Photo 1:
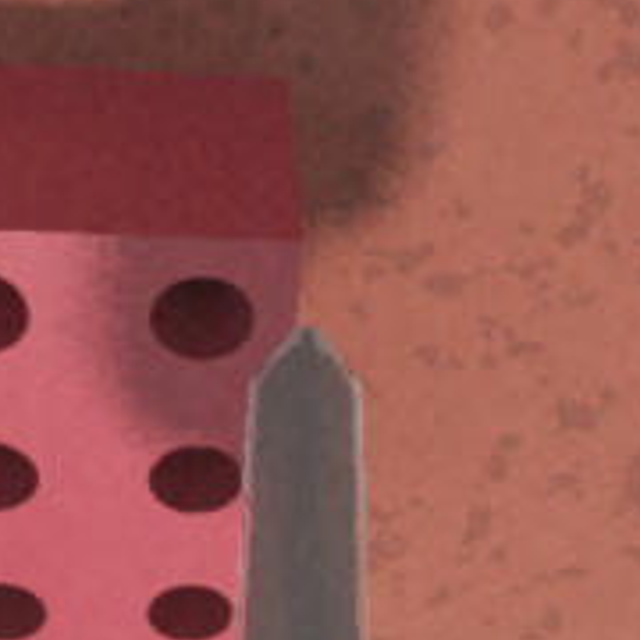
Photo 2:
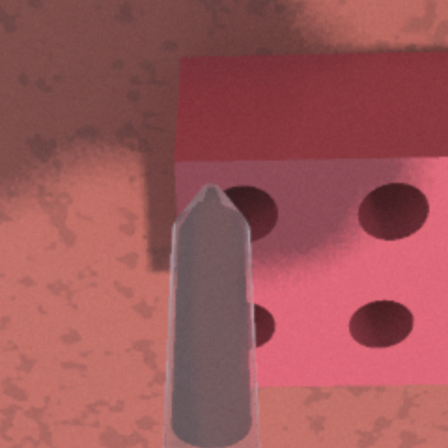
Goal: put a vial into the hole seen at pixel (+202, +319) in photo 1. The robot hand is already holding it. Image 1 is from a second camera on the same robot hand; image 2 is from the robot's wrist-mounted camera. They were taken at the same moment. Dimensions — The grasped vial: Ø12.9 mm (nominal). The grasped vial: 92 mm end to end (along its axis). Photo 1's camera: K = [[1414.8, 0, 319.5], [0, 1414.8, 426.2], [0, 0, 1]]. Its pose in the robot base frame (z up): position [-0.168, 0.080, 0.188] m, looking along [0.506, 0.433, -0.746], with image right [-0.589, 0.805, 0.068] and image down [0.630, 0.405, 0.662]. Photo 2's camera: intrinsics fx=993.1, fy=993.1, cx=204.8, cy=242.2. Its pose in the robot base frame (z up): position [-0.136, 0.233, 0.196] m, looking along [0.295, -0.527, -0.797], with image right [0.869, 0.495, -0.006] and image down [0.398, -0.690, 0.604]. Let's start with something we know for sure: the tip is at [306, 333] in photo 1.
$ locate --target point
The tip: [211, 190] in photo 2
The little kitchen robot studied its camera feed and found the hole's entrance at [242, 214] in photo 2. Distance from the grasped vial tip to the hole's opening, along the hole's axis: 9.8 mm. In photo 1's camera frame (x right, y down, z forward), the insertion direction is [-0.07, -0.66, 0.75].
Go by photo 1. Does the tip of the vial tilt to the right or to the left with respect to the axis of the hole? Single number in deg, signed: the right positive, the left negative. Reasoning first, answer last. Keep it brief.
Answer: Tip at [306, 333]
30 mm back along its center line: [303, 506]
If it were straight, that would be at [323, 507]
The difference has a component of 20.2 px to the left
At about 9.48 px/mm, that's 20.2 / 9.48 = 2.1 mm
Its tail end leans asin(2.1 / 30) = 4° that way, so its tip points to the right
So: 4

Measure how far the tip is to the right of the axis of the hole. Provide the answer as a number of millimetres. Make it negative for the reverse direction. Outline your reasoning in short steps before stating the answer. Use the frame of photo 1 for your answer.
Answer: Tip at [306, 333], hole at [202, 319]
Gap along the axis ≈ 9.8 mm
Pushed straight in, it lands at [301, 285]
Its miss has a component of 101.1 px to the right
Scale that way ≈ 7.86 px/mm
Offset = 101.1 / 7.86 = 12.9 mm
So: 12.9

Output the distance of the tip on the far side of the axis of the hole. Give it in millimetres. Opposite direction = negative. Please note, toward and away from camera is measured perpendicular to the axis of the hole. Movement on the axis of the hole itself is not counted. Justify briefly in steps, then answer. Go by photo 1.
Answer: Photo 1: tip at [306, 333], hole at [202, 319]
Photo 2: tip at [211, 190], hole at [242, 214]
Let g be the gap along the axis, d the offset away from photo 1's camera, and s the offset to the right in photo 1
s ≈ 12.9 mm
In photo 1 it looks 1.7 mm out along the axis: 0.6 g + 0.8 d - 0.05 s = 1.7
In photo 2 it looks -5.4 mm across the axis (right is positive): 1.0 d - 0.07 s = -5.4
Solving: g = 9.9 mm, d = -4.5 mm
So: -4.5

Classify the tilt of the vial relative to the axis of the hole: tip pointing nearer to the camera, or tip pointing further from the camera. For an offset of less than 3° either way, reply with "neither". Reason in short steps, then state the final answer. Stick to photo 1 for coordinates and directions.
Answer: If it were straight, the vial would be seen about 38° from end-on
It's seen about 38° from end-on
Its tail end leans 38 - 38 = 0°
So: neither
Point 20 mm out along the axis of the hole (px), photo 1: [203, 422]
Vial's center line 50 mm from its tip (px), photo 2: [211, 416]
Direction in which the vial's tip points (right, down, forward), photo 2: [0.00, -0.66, 0.75]
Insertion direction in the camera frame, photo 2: [0.01, -0.60, 0.80]
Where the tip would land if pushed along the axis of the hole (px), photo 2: [211, 160]
